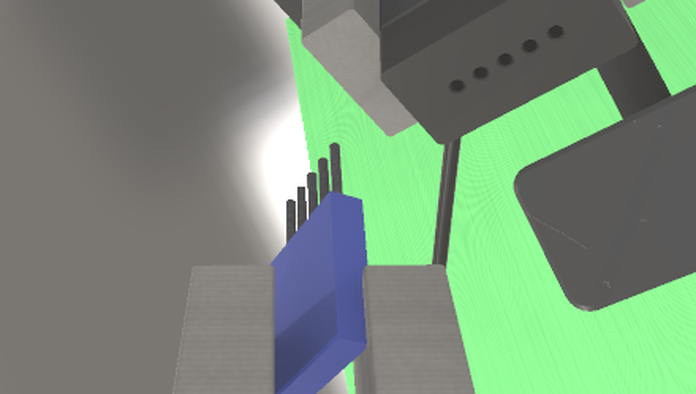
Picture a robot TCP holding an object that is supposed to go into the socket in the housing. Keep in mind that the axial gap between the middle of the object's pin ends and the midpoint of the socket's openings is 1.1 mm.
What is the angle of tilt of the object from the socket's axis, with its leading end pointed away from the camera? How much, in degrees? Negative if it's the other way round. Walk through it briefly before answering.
Leading end at (311, 175)
20 mm back along its center line: (316, 306)
If it were straight, that would be at (302, 288)
The difference has a component of 20.3 px further from the camera
At about 5.49 px/mm, that's 20.3 / 5.49 = 3.7 mm
Its tail end leans asin(3.7 / 20) = 11° that way, so its leading end points nearer to the camera
Answer: -11

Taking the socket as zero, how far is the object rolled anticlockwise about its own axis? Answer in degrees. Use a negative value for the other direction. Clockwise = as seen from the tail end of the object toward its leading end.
+26

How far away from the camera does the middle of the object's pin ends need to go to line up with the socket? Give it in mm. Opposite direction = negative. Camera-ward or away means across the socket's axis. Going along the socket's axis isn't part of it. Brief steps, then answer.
Leading end at (311, 175), socket at (505, 60)
Gap along the axis ≈ 1.1 mm
Pushed straight in, it lands at (312, 169)
Its miss has a component of 102.1 px further from the camera
Scale that way ≈ 5.89 px/mm
Offset = 102.1 / 5.89 = 17.3 mm
Answer: -17.3

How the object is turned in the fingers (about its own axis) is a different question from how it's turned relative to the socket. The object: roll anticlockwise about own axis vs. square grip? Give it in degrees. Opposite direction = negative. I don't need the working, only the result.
-24

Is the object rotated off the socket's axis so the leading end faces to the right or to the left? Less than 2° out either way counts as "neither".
Left

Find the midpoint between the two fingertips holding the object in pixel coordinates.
(316, 312)

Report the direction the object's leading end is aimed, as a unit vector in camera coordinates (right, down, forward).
[-0.01, -0.72, 0.70]
